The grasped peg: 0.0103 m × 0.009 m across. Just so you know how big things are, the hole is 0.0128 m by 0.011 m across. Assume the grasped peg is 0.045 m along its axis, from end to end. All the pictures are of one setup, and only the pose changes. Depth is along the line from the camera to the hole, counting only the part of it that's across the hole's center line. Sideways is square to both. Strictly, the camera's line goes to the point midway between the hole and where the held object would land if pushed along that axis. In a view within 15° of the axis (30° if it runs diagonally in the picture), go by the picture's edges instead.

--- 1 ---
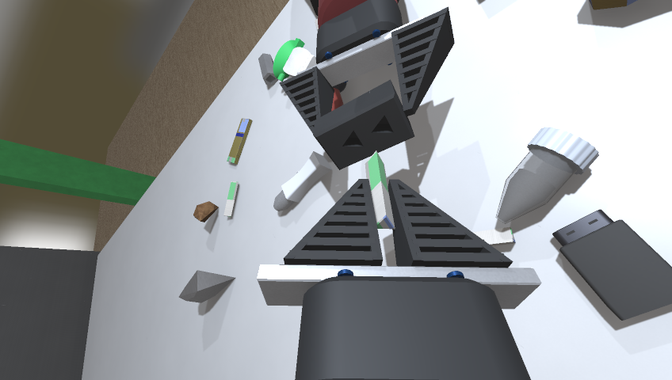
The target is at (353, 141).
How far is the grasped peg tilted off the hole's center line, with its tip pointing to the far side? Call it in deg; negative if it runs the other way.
1

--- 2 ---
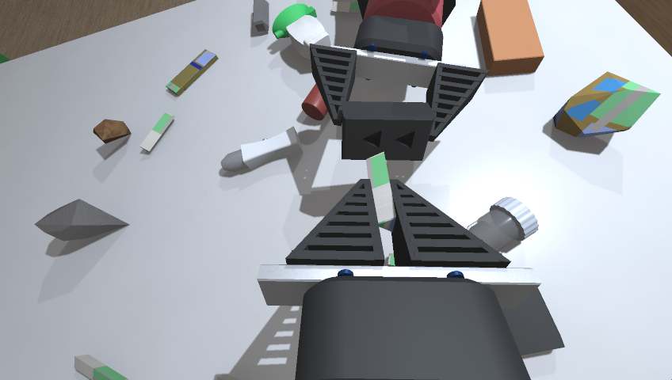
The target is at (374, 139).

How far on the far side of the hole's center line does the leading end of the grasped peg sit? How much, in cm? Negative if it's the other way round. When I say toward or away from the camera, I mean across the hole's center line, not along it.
0.00

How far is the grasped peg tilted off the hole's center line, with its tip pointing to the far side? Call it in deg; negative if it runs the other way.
0

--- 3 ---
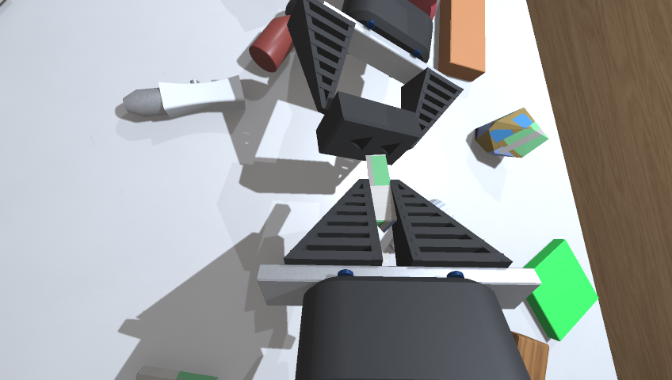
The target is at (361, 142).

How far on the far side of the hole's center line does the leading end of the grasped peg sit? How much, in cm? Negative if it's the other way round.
0.33

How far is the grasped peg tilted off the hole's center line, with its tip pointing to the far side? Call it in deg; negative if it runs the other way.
18

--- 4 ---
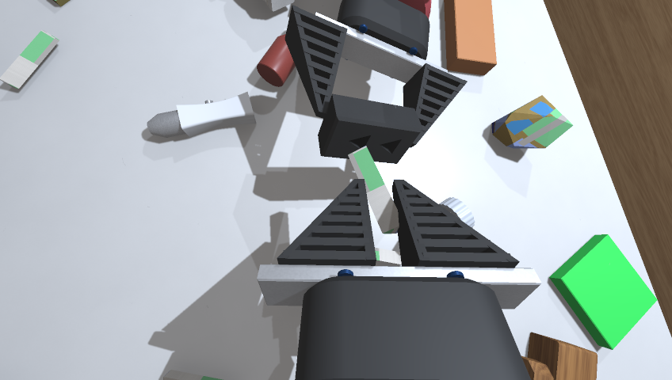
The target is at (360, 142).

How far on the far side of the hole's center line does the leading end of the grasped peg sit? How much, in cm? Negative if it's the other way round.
-0.48

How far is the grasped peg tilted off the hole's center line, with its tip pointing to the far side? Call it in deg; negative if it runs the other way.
-6

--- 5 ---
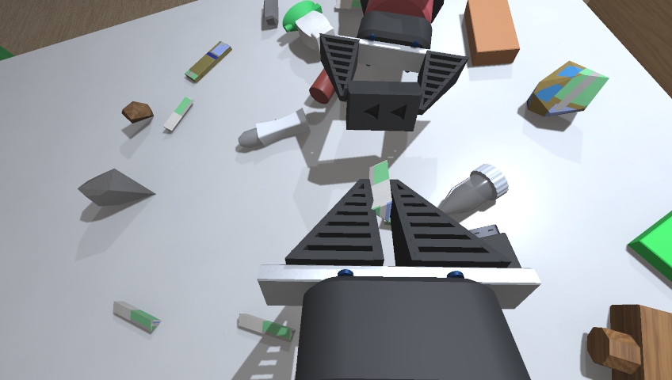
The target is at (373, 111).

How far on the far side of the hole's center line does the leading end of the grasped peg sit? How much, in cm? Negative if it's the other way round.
-0.05

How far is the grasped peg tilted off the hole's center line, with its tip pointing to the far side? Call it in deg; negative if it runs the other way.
17

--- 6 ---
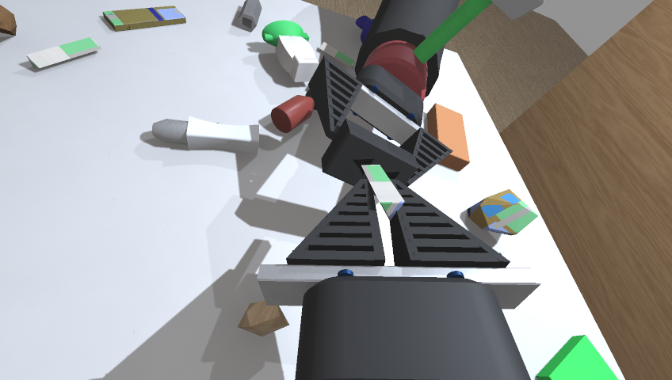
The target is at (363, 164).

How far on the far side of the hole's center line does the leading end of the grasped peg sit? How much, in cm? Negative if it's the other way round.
-0.19

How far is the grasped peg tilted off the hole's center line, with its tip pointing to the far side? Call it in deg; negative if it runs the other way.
10

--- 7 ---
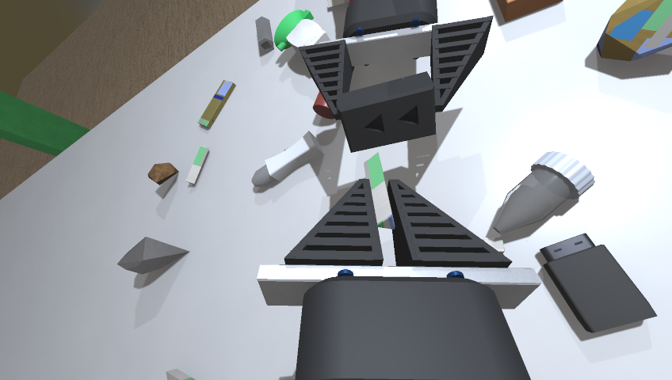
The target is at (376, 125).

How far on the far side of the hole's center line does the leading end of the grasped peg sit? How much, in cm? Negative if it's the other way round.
0.94

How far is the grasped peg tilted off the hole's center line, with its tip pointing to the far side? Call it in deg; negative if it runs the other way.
2

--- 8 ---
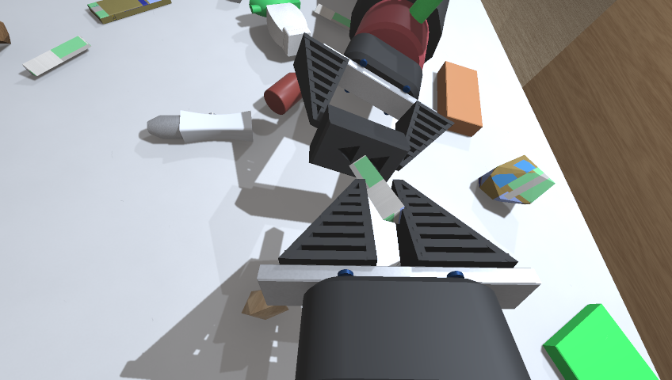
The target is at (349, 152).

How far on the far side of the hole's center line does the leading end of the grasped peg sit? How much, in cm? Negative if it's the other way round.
0.15

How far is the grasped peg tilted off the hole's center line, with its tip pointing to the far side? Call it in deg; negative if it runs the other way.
4
